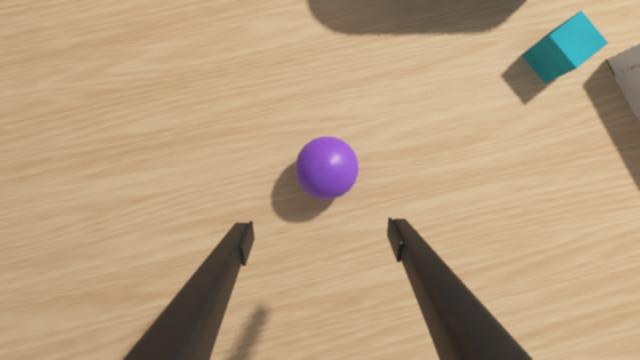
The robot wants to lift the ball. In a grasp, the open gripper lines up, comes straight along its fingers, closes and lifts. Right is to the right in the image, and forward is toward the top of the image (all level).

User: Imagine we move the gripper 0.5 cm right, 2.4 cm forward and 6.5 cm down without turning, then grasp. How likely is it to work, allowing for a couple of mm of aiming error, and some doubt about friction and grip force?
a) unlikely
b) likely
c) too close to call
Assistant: a

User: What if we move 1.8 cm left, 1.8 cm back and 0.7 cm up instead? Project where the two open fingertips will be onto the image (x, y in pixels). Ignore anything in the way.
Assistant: (206, 275) and (348, 271)

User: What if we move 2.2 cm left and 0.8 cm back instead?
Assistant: (204, 248) and (338, 245)

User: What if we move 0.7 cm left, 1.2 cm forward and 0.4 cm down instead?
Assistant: (241, 201) and (369, 198)

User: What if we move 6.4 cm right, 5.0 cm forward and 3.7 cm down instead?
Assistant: (378, 134) and (482, 131)
